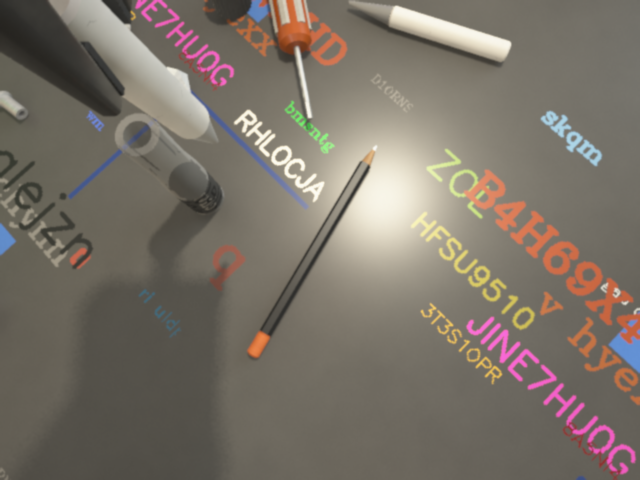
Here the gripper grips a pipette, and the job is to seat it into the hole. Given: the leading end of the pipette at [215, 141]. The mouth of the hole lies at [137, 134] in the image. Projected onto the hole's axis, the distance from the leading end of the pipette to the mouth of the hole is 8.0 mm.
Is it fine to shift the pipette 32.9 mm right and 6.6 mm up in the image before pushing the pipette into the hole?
Not yet. That move goes the wrong way. Tilt the pipette's back end 9 degrees up in the image, pivoting on its tip. Shift the pipette 32.9 mm left and 6.6 mm up in the image. Then push it straight in.
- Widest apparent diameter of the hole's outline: 30 px
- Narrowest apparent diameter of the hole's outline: 27 px
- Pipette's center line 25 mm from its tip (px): [193, 122]
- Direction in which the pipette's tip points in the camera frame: [0.05, 0.02, 1.00]
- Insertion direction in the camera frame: [0.05, 0.17, 0.98]
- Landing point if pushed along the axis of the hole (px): [221, 149]
